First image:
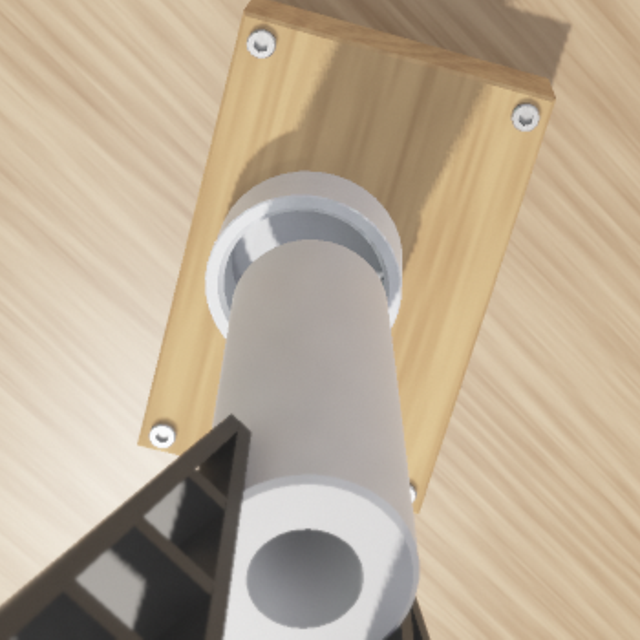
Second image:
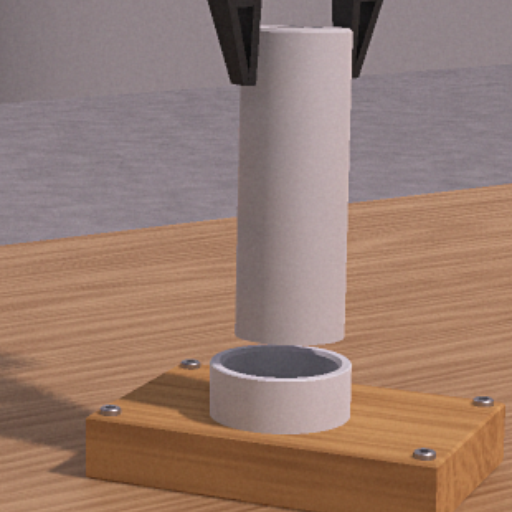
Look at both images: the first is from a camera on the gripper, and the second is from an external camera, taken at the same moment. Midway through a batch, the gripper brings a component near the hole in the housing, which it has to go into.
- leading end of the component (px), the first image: (310, 312)
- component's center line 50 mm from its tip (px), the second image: (293, 169)

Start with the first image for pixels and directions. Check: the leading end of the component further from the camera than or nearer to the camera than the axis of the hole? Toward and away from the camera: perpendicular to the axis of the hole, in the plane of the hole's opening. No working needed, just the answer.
further

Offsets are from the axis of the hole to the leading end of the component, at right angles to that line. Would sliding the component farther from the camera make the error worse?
Yes
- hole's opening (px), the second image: (280, 361)
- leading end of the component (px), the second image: (289, 335)

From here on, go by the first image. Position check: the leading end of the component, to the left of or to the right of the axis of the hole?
right

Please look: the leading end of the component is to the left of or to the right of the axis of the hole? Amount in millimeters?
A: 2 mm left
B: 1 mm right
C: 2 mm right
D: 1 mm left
C
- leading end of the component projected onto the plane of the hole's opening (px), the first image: (312, 297)

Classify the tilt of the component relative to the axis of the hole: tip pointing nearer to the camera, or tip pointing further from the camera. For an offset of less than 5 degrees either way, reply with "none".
none

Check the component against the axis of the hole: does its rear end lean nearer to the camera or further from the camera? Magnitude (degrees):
nearer, 1 degree
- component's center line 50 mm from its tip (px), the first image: (307, 431)

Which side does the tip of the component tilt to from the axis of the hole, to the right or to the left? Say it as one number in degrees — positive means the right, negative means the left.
-4

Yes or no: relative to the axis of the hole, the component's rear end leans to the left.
no
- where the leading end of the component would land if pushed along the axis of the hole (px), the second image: (288, 360)
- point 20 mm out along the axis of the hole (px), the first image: (295, 327)
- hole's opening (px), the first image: (303, 288)
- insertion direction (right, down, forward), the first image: [-0.01, -0.32, 0.95]

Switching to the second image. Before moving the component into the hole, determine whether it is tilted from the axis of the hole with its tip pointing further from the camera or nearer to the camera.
nearer

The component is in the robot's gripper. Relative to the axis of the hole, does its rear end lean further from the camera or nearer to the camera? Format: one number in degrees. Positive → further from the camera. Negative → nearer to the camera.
4
